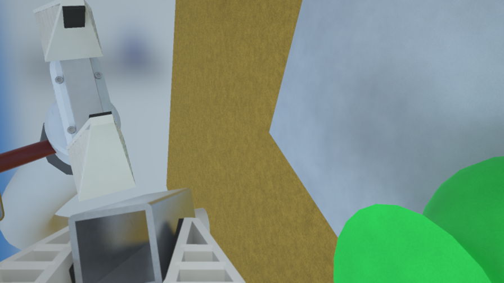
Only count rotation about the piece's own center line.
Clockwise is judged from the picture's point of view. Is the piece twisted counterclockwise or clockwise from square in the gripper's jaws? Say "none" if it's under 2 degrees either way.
Counterclockwise
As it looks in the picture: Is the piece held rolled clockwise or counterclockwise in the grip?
Counterclockwise
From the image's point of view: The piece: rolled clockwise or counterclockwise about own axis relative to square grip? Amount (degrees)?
Counterclockwise, 9.8 degrees
